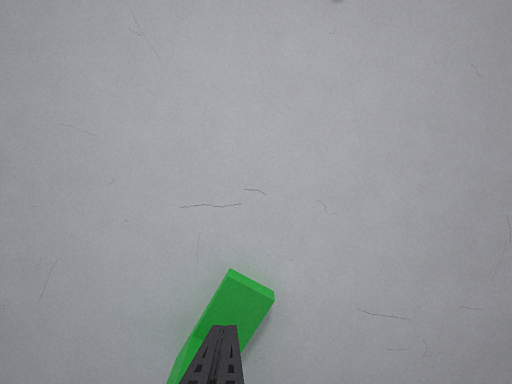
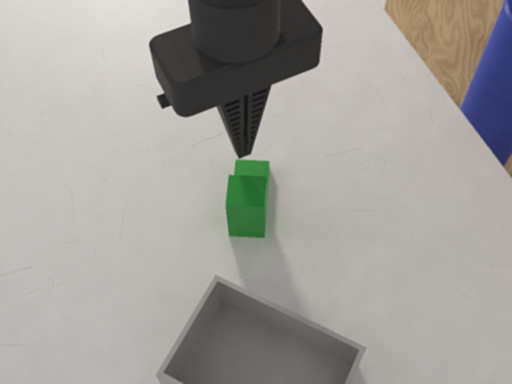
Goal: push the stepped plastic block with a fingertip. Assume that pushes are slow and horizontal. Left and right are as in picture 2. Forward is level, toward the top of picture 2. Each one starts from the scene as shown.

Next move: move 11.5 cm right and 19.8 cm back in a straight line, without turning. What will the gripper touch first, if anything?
The stepped plastic block

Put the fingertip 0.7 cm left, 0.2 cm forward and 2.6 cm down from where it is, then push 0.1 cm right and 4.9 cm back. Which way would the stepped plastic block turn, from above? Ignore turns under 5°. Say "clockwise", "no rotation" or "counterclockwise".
counterclockwise

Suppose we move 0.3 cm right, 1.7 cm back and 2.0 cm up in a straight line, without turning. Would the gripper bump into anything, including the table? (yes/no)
no
